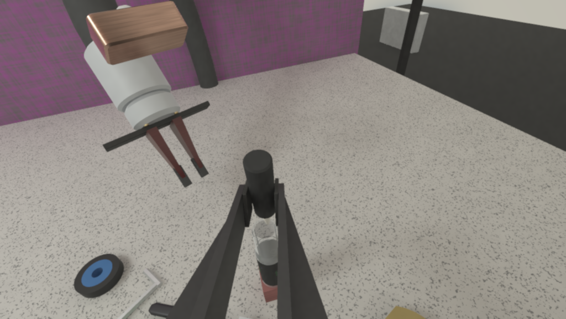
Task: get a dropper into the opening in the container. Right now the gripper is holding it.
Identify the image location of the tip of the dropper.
(267, 223)
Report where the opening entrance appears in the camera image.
(264, 228)
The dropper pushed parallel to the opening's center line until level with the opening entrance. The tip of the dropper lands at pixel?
(268, 228)
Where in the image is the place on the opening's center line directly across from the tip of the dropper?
(263, 223)
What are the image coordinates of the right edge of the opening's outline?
(275, 226)
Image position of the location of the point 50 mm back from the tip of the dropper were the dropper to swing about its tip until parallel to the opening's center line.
(259, 174)
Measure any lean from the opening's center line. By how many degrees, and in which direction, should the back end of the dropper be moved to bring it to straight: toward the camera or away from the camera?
12°, away from the camera
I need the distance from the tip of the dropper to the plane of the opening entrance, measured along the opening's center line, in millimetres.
7.1 mm
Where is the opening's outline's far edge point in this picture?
(263, 220)
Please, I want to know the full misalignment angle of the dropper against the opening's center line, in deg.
12°
